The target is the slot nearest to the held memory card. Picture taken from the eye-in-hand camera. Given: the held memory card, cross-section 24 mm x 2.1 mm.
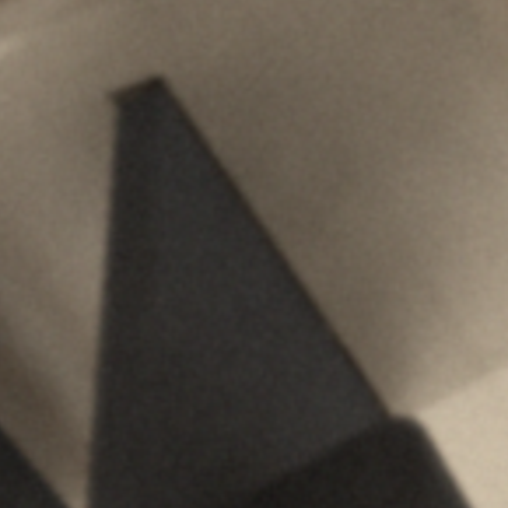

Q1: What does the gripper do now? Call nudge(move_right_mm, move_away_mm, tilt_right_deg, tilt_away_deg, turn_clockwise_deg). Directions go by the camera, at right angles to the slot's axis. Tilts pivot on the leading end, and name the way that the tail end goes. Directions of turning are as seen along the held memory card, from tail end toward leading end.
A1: nudge(-0.1, -0.1, 0, 0, 0)
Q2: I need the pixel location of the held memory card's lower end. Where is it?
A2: (264, 275)
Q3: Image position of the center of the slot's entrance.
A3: (262, 270)
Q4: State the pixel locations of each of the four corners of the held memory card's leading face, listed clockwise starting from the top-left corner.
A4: (116, 100), (160, 84), (395, 428), (354, 441)
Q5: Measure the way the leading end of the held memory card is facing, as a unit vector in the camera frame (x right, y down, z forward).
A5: [0.01, -0.64, 0.77]
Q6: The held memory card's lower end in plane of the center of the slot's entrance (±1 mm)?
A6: Yes
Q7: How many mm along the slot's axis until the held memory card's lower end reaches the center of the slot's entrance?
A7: 0.2 mm
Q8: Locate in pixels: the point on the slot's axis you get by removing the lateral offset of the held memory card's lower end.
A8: (262, 273)
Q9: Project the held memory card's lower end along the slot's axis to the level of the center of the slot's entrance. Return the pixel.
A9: (264, 272)
